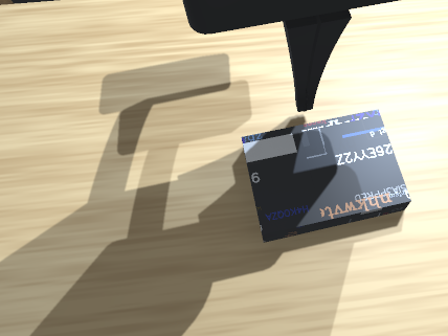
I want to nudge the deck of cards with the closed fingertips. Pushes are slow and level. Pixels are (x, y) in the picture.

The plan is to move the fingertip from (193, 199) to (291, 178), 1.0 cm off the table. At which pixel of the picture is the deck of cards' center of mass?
(322, 173)

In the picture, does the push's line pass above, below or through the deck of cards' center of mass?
Through it

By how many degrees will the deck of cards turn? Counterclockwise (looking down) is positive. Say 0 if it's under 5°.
0
